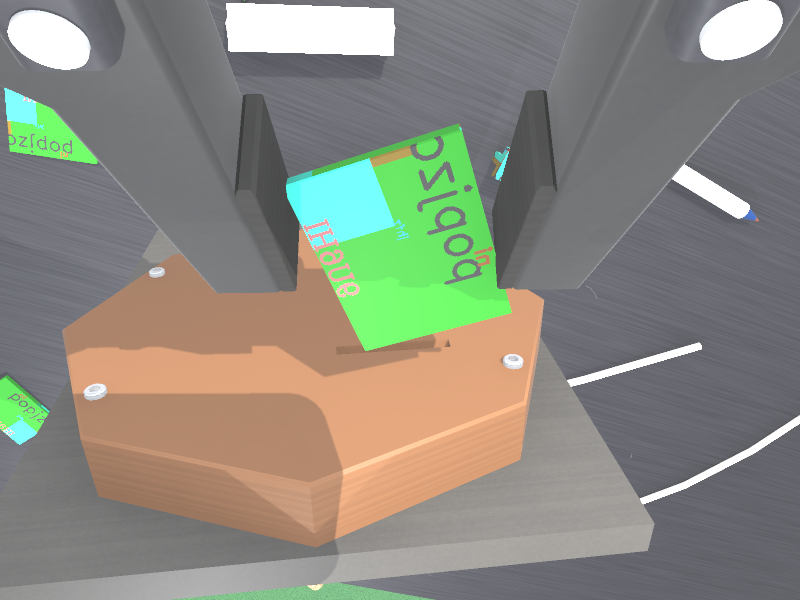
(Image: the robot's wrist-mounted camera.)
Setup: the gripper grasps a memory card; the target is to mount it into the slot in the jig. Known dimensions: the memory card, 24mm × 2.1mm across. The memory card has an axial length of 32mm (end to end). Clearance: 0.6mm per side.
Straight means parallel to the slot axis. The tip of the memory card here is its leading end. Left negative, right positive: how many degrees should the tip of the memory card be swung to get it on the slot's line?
-17°

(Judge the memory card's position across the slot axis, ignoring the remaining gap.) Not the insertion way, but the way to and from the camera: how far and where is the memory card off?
32 mm too close to the camera

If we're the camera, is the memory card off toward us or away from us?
toward us

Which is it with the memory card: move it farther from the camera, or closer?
Move it farther from the camera, 32 mm.

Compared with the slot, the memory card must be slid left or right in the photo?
Left

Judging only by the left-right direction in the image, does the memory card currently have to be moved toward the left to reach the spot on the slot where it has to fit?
Yes

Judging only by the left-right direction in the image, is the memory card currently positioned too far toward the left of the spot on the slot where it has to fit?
No

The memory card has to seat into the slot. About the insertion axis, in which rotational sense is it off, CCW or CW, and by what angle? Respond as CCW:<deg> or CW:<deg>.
CW:6

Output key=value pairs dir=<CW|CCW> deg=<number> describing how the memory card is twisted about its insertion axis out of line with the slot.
dir=CW deg=6

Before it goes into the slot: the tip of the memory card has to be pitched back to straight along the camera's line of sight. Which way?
Toward the lens

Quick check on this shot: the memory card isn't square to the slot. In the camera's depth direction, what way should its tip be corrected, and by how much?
Toward the camera, 14°

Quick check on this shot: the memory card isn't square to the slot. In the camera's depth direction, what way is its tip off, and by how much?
Away from the camera, 14°
